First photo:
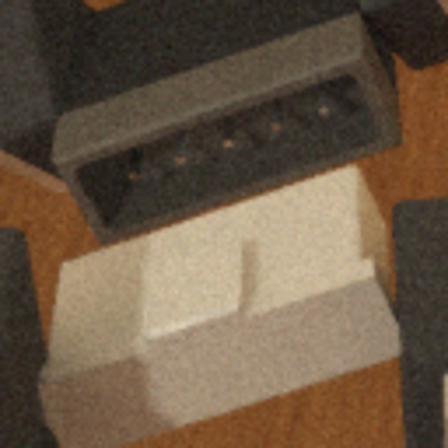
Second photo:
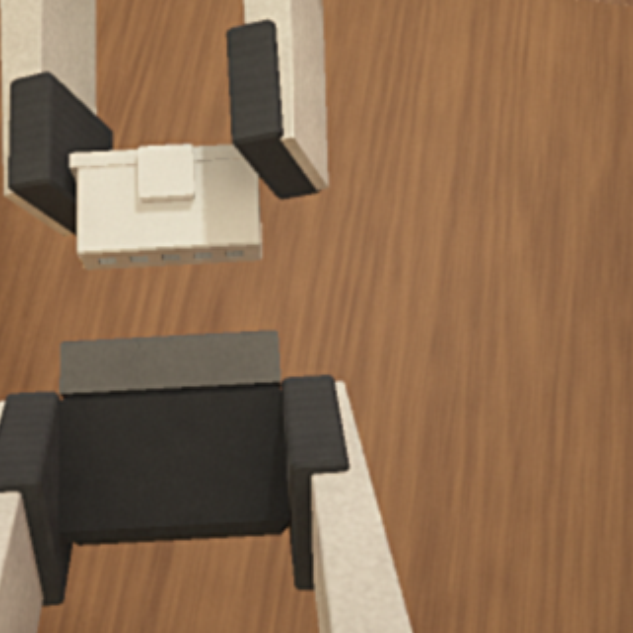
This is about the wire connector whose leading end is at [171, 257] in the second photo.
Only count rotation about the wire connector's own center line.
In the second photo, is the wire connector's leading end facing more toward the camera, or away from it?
Toward

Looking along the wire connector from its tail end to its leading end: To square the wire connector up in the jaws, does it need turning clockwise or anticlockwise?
Clockwise
